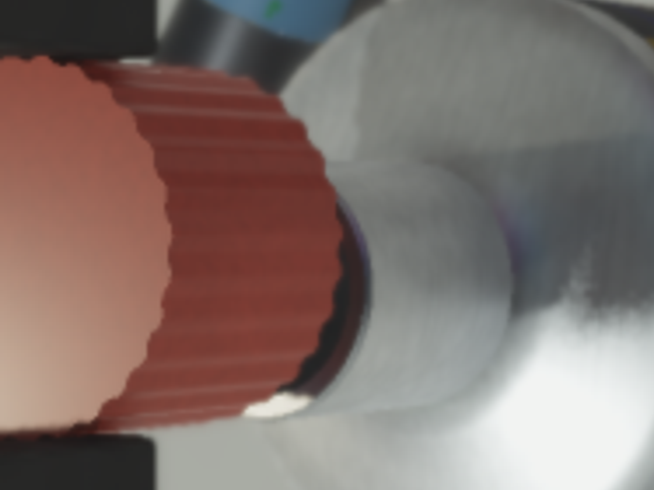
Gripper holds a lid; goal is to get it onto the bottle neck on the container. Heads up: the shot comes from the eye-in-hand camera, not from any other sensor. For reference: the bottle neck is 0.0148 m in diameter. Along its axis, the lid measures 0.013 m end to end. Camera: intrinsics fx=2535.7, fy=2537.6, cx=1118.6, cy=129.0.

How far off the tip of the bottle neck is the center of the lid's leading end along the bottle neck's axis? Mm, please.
4.9 mm
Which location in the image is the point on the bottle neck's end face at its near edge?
[369, 287]
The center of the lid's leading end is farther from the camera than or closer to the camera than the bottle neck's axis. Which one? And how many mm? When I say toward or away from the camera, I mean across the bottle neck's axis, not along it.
farther, 0.2 mm
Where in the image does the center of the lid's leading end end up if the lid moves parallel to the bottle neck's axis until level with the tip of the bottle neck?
[258, 245]
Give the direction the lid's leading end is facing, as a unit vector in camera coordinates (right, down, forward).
[0.37, 0.03, 0.93]
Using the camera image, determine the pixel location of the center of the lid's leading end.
[197, 246]
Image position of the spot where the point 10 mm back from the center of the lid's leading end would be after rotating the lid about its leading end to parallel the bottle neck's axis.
[59, 247]
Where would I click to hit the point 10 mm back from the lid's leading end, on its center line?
[58, 247]
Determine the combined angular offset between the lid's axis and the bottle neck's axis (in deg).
0°
